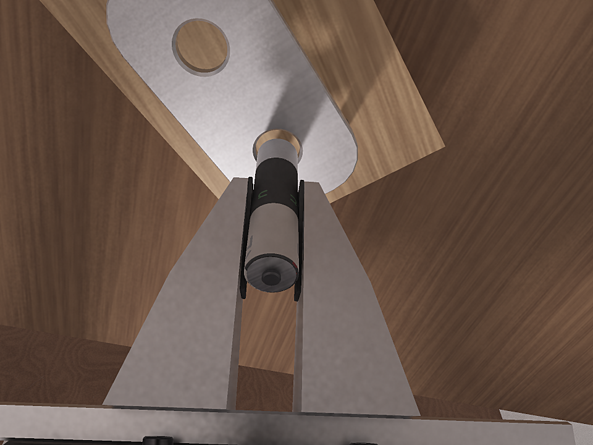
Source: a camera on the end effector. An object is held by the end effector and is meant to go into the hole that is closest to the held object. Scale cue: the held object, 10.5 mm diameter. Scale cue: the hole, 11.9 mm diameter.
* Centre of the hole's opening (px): (277, 151)
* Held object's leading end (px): (277, 155)
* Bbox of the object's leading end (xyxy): [258, 138, 296, 171]
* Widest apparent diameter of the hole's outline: 45 px
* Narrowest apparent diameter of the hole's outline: 39 px
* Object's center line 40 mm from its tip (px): (272, 260)
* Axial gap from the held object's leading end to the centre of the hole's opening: 1.9 mm
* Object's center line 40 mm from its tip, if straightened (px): (271, 260)
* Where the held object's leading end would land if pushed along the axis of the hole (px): (277, 151)
